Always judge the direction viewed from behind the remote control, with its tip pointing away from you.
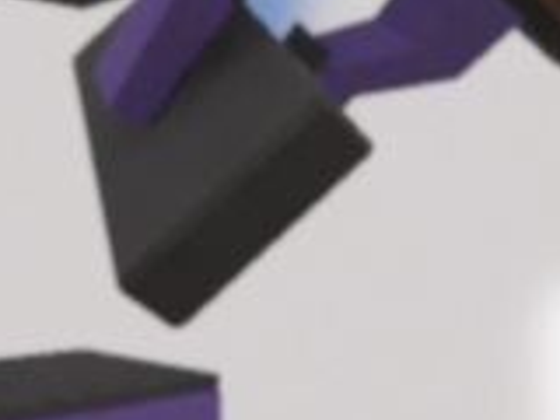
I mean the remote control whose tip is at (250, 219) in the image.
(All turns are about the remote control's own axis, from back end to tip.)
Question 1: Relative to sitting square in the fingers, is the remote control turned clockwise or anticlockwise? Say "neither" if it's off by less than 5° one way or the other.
anticlockwise
